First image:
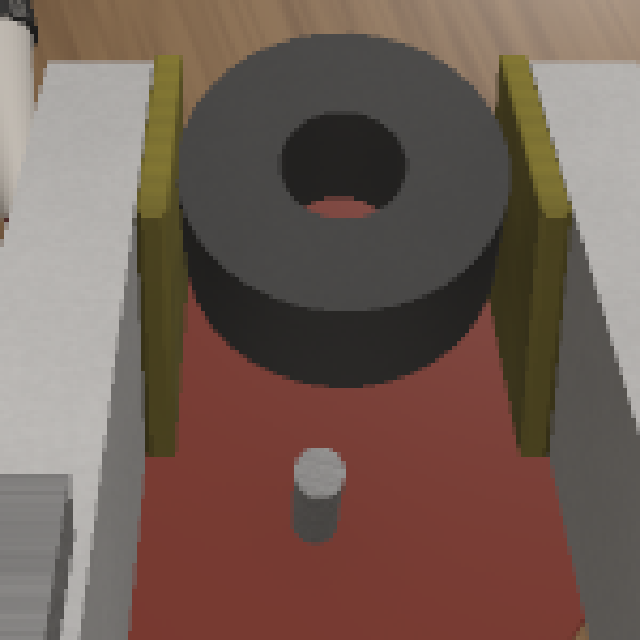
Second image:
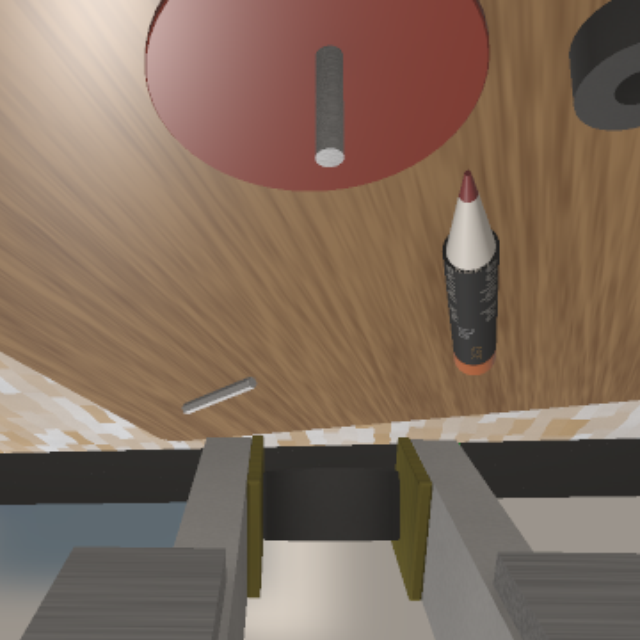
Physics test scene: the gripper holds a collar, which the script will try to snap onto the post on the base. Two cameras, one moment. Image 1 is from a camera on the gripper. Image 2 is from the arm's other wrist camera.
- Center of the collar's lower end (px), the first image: [340, 248]
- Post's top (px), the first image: [319, 472]
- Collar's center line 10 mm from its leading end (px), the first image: [342, 186]
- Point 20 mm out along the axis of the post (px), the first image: [324, 428]
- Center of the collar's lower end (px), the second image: [330, 472]
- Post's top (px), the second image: [329, 157]
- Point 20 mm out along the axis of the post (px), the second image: [330, 239]
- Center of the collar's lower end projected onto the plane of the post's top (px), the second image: [328, 163]
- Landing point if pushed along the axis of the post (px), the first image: [319, 456]
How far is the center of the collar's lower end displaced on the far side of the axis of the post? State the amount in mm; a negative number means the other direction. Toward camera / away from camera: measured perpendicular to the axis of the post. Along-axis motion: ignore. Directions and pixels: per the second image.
+2.0
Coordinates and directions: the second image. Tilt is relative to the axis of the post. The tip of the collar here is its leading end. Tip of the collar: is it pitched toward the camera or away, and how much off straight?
Toward, 9°
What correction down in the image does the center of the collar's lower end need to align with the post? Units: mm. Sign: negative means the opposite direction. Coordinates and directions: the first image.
+2.0
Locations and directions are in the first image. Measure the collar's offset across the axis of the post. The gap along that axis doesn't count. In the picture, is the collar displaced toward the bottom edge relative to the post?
No
